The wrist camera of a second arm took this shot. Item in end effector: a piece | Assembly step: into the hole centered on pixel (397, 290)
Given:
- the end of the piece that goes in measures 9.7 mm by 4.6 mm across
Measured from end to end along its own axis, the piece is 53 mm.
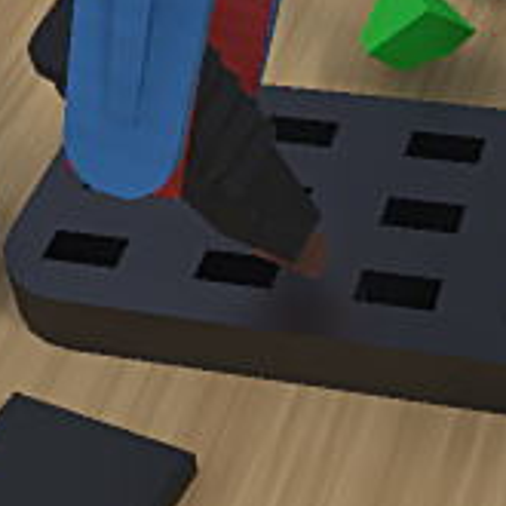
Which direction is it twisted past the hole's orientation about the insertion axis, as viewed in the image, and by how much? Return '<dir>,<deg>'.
clockwise,21
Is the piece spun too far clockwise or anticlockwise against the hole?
clockwise
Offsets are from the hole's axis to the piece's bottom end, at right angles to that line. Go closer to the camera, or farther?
Closer.
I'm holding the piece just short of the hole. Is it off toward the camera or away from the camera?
It's off away from the camera.
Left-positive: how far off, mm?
12.7 mm
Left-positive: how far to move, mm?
-12.7 mm
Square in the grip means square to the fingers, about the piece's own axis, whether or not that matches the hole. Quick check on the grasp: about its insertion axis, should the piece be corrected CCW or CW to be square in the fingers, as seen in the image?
CCW
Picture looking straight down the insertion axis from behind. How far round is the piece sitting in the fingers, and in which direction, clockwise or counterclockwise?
31° clockwise
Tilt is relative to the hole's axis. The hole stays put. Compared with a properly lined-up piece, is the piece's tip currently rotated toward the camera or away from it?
The tip is rotated 18° away from the camera.
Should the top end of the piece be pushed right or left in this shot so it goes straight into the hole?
Right.
